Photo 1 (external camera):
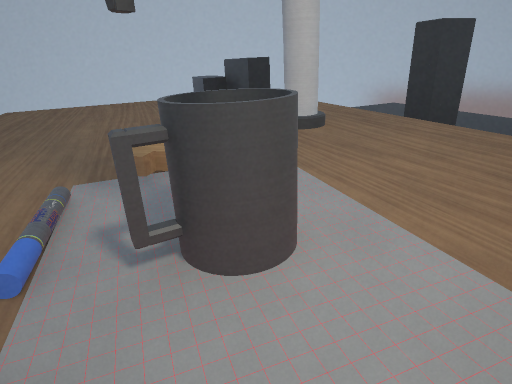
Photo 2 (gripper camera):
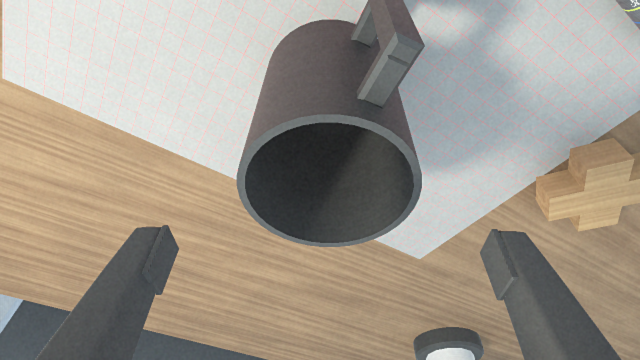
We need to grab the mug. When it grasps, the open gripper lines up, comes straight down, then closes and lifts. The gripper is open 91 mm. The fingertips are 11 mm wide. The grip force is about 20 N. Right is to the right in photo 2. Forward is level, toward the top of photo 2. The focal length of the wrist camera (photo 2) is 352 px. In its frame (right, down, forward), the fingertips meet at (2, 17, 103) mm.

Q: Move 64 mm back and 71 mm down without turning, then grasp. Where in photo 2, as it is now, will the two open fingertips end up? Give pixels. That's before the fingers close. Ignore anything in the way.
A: (246, 205) and (408, 206)

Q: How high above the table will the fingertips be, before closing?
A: 72 mm

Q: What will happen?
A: It slips out as the fingers close.

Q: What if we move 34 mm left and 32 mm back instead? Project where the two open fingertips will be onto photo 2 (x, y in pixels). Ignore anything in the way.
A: (106, 290) and (359, 294)

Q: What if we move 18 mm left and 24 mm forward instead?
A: (74, 176) and (440, 179)
